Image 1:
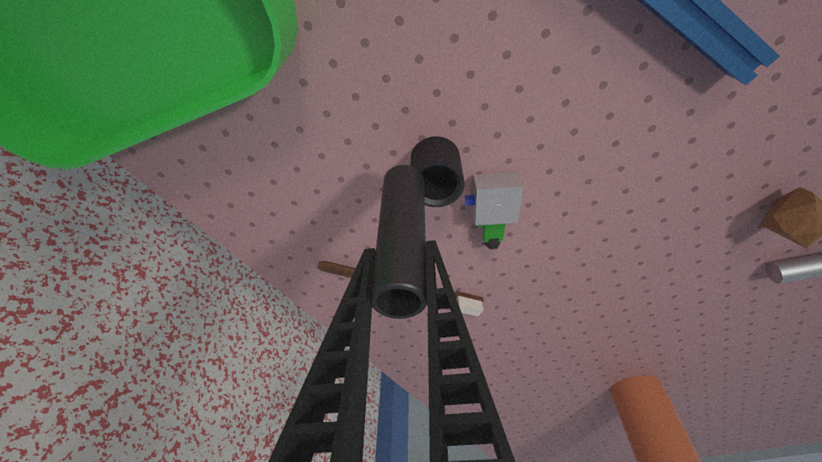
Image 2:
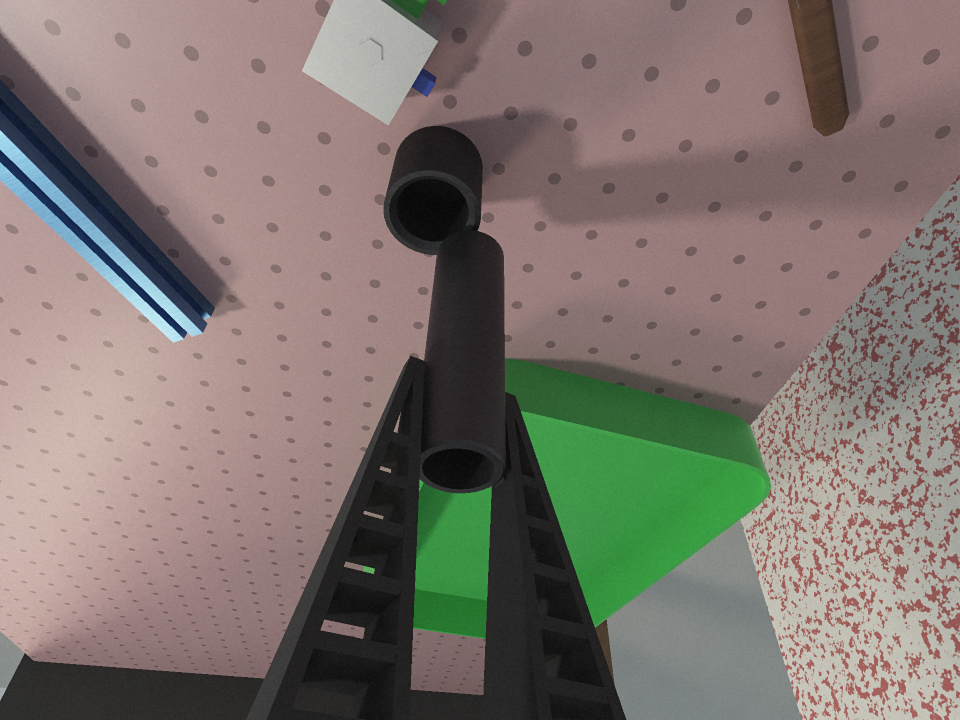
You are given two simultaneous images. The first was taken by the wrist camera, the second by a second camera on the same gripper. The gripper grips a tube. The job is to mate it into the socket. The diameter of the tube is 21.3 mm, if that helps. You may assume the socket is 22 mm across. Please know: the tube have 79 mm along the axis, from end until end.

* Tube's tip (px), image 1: (403, 182)
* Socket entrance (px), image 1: (437, 185)
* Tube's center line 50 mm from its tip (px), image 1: (400, 248)
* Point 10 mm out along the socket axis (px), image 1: (438, 197)
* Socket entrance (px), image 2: (432, 215)
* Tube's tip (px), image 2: (470, 258)
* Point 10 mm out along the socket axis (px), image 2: (429, 234)
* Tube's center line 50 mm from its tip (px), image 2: (463, 376)
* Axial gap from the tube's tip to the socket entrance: 2.2 mm
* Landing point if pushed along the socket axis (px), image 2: (470, 254)
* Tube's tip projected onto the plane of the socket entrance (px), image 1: (403, 179)
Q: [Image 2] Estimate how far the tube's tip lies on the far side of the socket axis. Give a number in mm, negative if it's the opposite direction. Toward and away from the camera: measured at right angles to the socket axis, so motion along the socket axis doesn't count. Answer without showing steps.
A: 13.0
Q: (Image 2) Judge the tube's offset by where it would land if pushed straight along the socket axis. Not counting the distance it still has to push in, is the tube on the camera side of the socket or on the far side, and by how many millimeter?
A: On the far side, 13.0 mm.
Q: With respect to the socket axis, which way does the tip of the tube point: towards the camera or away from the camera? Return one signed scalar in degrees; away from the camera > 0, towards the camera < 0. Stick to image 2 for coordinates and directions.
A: 0
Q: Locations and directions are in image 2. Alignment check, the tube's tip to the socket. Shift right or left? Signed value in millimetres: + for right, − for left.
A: -12.9
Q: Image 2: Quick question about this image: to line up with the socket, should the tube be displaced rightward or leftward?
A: It should be displaced leftward.
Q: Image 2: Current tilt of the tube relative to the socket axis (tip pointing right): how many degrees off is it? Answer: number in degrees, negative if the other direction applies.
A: 0
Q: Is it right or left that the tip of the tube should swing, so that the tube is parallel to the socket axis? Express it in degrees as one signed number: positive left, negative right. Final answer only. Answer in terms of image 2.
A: 0
